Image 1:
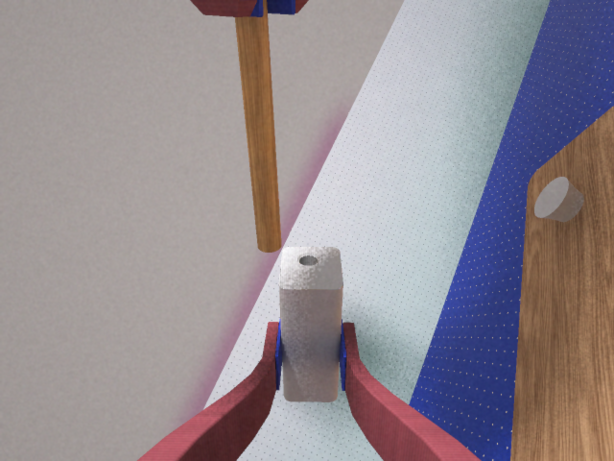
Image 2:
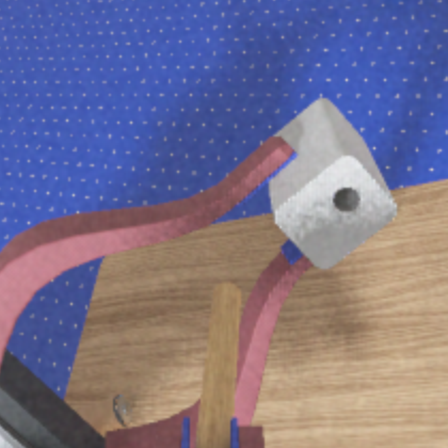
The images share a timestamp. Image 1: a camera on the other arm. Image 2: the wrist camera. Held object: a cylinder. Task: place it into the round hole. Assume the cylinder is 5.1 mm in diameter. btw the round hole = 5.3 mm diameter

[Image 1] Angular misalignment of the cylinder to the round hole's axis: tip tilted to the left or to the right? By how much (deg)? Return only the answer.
Right, 1.0°
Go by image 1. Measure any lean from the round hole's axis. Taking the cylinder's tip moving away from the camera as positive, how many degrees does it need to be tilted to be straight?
-3.4°
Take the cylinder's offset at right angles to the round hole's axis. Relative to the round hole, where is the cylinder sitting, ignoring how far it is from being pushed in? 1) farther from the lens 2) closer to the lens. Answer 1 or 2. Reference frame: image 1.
2
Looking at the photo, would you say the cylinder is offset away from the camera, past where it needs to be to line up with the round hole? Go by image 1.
No
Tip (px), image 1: (269, 245)
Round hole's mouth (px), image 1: (308, 259)
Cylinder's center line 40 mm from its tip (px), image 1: (253, 42)
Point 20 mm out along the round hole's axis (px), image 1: (308, 196)
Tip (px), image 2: (226, 295)
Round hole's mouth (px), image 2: (347, 200)
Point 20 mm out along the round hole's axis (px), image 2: (361, 241)
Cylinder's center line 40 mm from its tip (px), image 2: (215, 429)
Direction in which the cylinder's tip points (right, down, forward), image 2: [0.06, -0.38, 0.92]
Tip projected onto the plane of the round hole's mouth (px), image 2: (225, 249)
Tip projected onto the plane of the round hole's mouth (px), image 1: (273, 318)
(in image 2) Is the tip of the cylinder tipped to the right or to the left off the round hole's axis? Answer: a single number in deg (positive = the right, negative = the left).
3.4
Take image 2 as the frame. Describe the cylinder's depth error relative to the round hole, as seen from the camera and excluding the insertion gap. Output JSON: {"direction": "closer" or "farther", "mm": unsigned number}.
{"direction": "farther", "mm": 6}
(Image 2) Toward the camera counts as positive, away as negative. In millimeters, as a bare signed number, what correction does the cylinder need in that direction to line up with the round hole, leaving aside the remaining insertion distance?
6
